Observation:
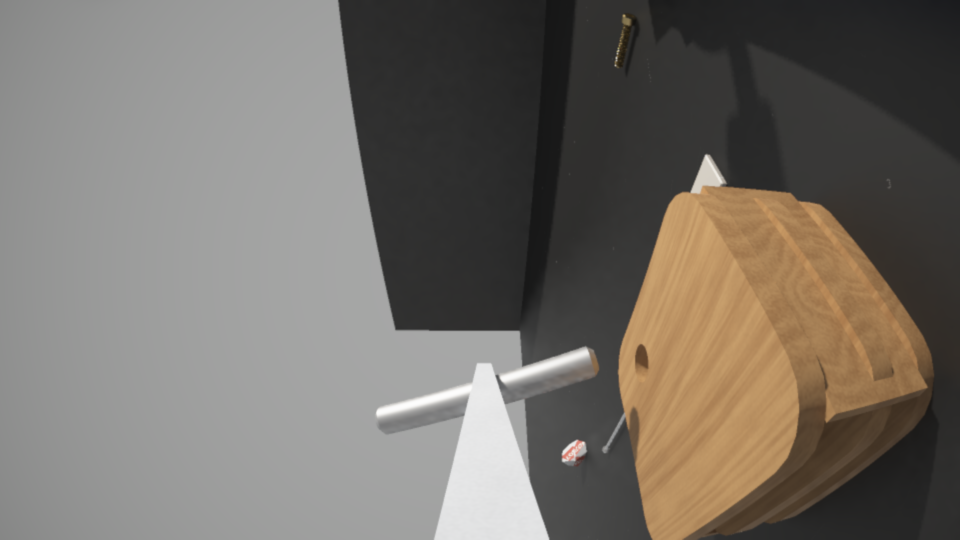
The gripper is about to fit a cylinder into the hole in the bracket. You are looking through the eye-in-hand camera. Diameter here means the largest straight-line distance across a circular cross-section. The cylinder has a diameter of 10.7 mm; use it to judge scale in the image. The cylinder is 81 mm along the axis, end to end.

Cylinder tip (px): (596, 359)
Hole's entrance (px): (641, 363)
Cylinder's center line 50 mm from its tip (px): (457, 401)
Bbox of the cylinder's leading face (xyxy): [593, 350, 599, 369]
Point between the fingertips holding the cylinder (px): (484, 389)
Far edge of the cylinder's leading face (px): (595, 359)
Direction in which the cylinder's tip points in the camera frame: [0.94, -0.32, -0.13]
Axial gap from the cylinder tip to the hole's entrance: 15 mm
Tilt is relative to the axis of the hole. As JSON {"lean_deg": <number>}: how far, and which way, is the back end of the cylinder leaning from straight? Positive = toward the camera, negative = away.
{"lean_deg": -12}
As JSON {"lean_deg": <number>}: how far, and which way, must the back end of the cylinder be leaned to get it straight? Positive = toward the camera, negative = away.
{"lean_deg": 12}
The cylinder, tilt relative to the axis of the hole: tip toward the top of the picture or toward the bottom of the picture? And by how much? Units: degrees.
Up, 16°
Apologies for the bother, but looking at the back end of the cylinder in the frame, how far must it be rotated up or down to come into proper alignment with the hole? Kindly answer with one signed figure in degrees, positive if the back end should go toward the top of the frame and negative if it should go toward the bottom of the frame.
+16°
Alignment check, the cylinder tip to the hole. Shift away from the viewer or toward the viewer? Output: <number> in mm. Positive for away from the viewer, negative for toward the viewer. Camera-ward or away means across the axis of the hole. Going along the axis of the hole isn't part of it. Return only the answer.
-4
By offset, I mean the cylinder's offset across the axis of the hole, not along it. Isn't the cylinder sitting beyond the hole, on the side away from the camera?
Yes
